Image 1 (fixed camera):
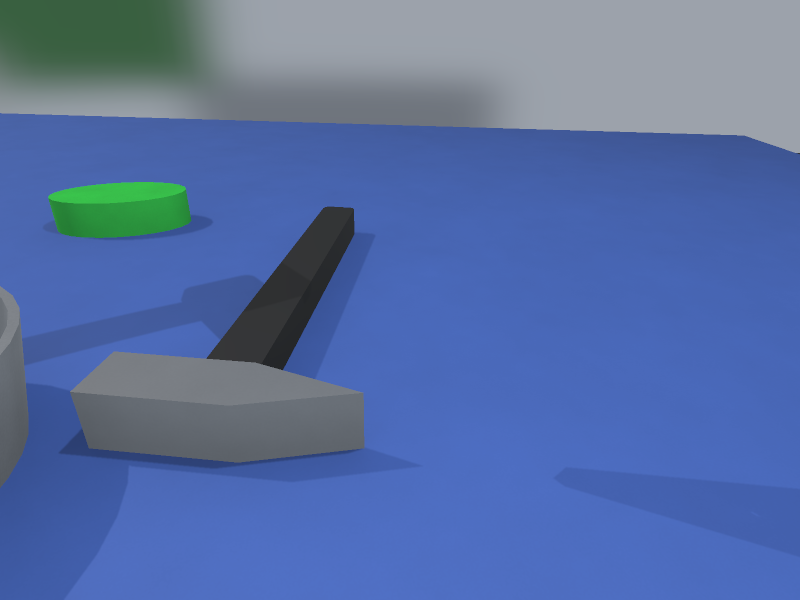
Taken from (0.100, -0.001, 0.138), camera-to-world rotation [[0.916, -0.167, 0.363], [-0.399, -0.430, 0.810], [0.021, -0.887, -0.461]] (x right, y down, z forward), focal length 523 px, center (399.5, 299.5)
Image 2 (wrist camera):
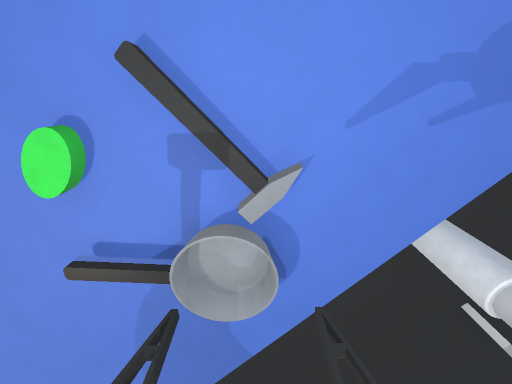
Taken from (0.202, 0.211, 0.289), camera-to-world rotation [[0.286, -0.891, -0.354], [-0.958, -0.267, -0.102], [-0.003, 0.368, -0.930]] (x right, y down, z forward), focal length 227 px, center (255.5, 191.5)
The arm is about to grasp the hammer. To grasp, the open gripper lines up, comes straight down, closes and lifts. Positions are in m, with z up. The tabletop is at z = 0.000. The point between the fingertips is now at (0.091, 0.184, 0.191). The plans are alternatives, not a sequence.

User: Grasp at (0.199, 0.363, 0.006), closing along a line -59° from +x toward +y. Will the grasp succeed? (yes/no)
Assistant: no

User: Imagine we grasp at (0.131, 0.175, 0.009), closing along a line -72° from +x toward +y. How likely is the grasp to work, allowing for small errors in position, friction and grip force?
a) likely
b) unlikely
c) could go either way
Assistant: b

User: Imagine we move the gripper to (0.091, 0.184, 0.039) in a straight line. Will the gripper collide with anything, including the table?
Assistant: No
